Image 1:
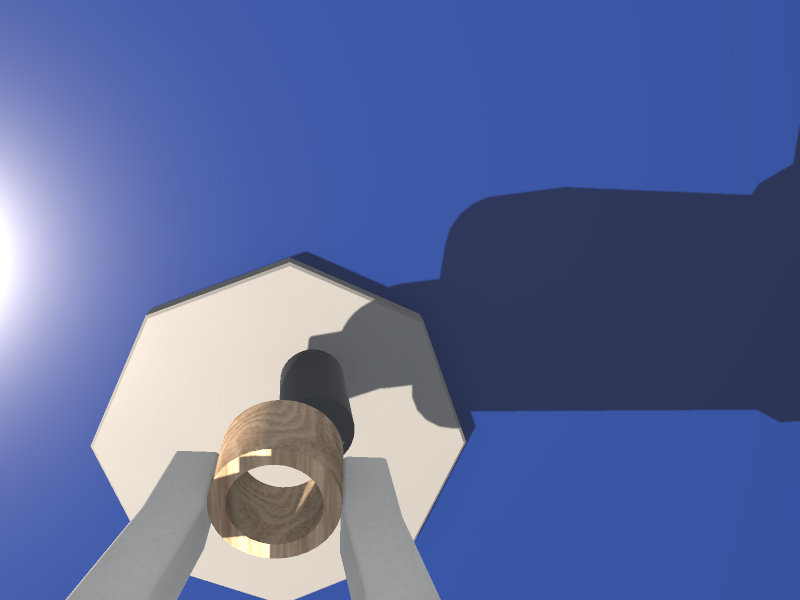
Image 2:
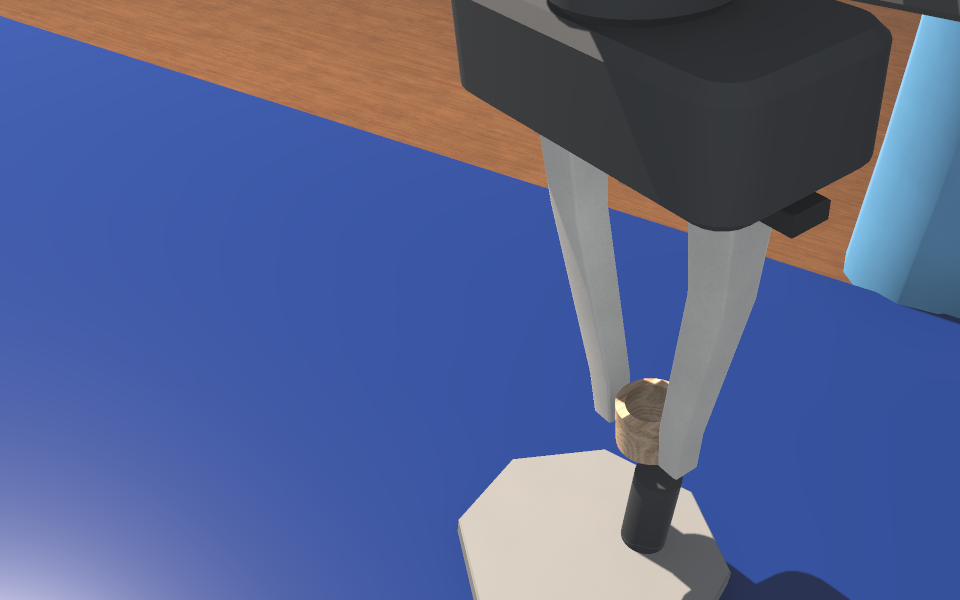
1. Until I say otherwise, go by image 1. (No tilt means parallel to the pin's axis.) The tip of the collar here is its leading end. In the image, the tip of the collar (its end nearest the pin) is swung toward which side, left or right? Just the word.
right
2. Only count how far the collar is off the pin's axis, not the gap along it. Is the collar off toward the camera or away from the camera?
toward the camera
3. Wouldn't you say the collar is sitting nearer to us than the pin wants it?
Yes
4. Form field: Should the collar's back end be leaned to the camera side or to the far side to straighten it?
The back end should be leaned 8° to the camera side.
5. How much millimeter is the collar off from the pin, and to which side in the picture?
6.9 mm to the left
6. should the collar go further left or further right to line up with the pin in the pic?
further right
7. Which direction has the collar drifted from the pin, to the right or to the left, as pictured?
It has drifted to the left.
